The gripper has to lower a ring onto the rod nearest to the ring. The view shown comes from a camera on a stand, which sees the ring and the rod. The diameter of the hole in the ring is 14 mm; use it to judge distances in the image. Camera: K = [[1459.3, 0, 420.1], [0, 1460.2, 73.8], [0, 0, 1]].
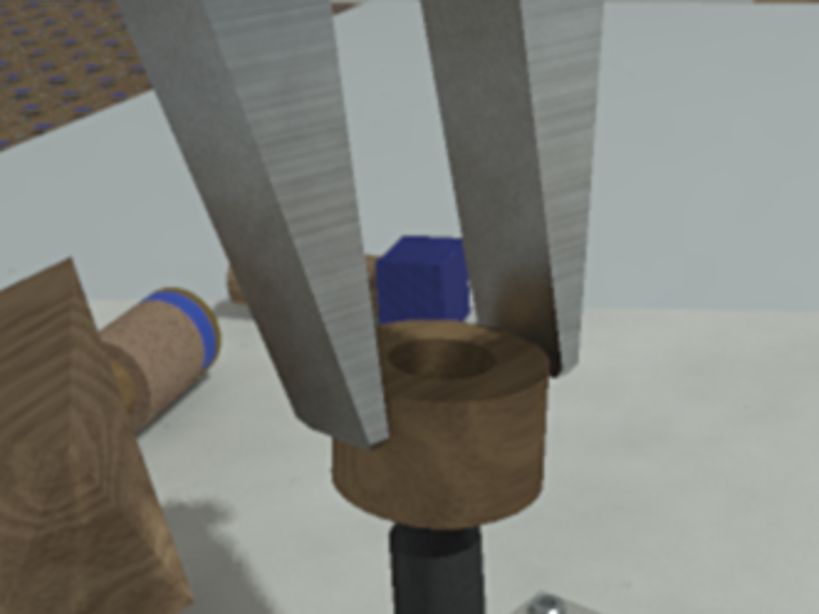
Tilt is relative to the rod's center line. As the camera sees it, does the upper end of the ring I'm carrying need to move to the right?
No
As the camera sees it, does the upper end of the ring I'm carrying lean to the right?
Yes
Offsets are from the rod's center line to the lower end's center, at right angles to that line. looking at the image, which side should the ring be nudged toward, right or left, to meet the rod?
left
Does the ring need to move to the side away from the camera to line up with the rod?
Yes
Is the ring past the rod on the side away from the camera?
No
